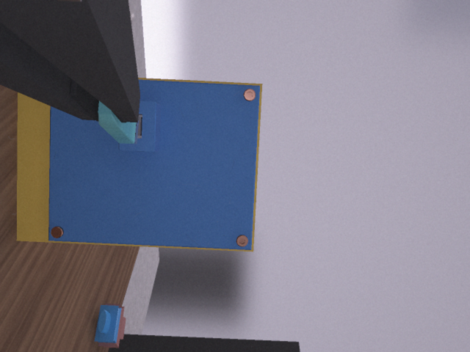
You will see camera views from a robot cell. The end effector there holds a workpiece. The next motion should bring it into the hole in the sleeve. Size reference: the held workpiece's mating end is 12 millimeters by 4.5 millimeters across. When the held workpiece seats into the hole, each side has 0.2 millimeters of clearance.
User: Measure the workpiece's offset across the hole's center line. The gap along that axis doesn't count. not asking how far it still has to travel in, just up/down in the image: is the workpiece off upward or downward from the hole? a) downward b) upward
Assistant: a
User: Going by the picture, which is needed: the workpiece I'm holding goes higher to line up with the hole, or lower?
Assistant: higher
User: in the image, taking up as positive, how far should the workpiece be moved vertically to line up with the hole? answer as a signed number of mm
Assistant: +3.2 mm
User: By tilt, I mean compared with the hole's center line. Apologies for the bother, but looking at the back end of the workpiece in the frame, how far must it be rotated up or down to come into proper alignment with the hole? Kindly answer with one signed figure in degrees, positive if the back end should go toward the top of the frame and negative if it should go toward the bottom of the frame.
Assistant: -14°
